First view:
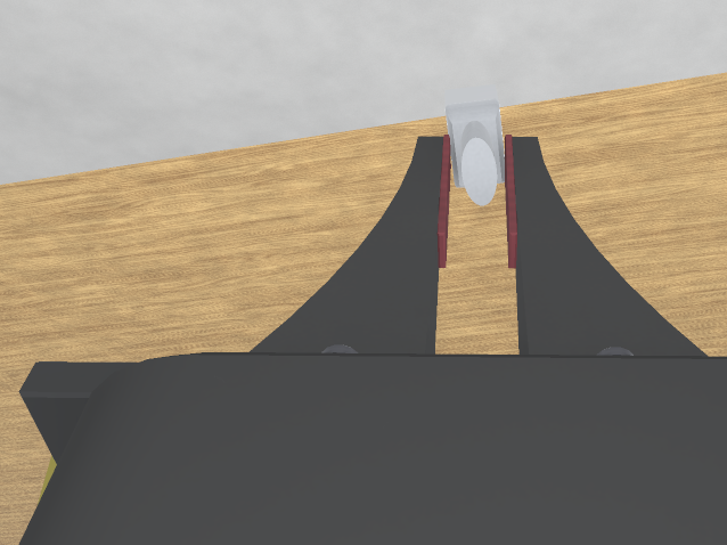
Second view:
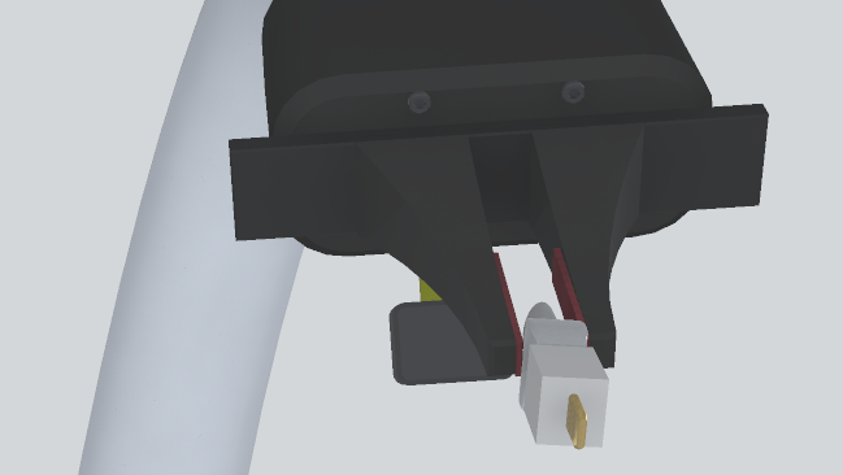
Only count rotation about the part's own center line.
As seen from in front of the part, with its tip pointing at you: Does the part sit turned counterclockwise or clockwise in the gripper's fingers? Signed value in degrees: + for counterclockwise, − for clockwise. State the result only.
-6.4
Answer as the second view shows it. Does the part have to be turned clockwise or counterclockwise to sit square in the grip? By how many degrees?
Counterclockwise, 6.4°
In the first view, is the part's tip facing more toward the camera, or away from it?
Away
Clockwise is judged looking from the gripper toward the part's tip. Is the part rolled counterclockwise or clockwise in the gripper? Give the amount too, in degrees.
Counterclockwise, 6.4°
